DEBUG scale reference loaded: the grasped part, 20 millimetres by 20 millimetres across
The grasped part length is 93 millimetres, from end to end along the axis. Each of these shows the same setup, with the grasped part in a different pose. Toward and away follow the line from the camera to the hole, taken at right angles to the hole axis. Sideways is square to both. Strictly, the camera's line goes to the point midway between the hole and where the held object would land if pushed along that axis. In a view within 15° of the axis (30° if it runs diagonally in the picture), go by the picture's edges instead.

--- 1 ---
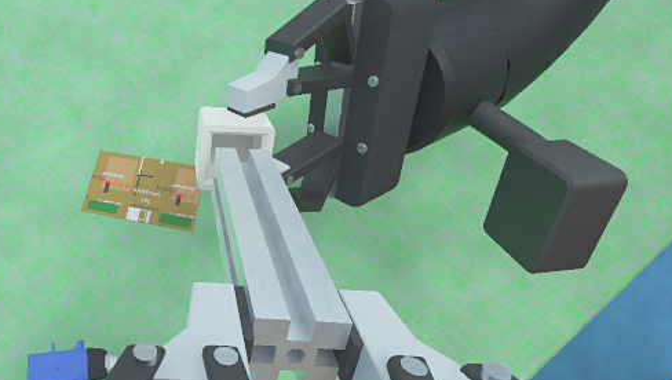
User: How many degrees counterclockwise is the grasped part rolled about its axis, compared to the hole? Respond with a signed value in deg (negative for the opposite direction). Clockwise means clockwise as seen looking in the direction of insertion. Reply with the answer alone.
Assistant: 0.0

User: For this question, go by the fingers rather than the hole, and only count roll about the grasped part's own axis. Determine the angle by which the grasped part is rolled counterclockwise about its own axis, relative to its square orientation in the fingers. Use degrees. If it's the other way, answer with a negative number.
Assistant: 0.0

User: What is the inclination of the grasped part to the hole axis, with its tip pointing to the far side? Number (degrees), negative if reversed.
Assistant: 0.0

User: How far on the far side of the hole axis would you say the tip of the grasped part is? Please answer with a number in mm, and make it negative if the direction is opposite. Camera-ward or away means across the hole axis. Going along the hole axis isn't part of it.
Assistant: 0

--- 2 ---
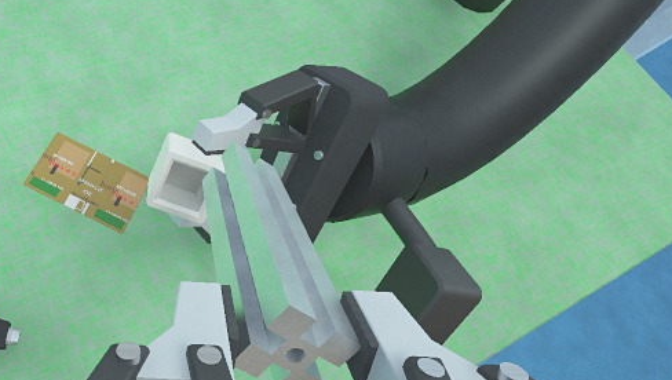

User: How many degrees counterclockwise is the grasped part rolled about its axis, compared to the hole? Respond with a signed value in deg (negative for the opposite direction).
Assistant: -11.8

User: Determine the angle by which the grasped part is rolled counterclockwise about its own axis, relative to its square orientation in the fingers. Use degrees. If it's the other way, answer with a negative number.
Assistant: -30.3

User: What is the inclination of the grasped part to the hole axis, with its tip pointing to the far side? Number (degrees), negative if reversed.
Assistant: 0.8

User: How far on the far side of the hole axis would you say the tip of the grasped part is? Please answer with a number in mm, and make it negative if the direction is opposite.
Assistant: -15

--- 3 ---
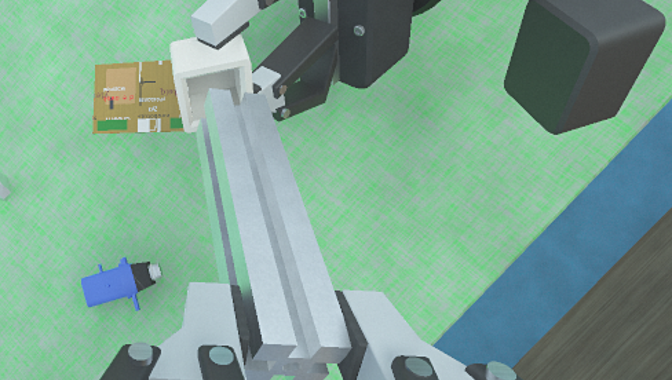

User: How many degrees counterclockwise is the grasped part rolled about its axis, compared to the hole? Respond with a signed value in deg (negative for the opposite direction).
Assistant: -20.9

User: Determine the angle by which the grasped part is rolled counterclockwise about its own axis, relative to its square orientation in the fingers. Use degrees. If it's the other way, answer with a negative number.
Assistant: -7.6

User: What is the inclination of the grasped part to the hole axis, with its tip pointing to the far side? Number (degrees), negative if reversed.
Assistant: -0.1

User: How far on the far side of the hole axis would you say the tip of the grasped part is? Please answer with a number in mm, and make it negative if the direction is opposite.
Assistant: -4
